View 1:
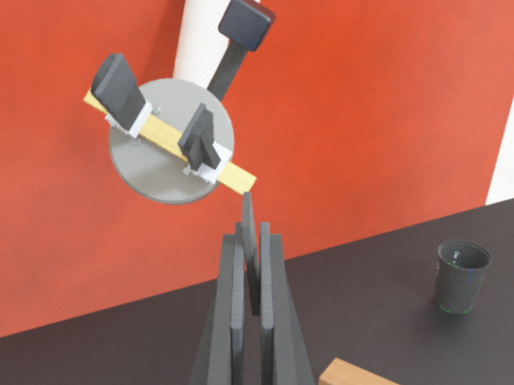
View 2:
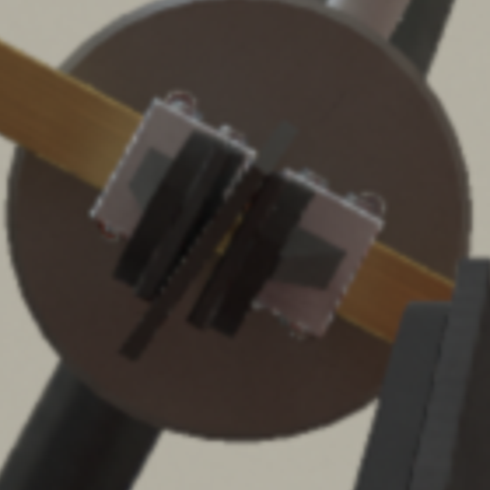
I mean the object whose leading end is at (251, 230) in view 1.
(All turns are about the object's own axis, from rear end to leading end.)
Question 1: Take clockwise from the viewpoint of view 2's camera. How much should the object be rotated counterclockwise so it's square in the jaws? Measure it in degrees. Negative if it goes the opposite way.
6

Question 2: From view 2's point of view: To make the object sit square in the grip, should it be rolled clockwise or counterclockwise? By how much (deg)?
6° counterclockwise

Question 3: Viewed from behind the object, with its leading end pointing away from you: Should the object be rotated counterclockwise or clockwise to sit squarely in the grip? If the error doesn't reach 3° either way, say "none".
clockwise
